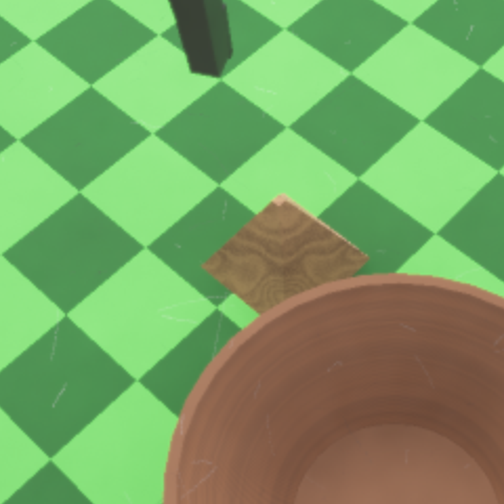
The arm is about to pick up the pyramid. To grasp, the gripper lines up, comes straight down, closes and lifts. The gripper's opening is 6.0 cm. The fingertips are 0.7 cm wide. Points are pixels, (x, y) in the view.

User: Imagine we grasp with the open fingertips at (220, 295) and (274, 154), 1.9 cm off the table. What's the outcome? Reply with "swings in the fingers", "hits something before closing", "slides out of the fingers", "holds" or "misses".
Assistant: slides out of the fingers
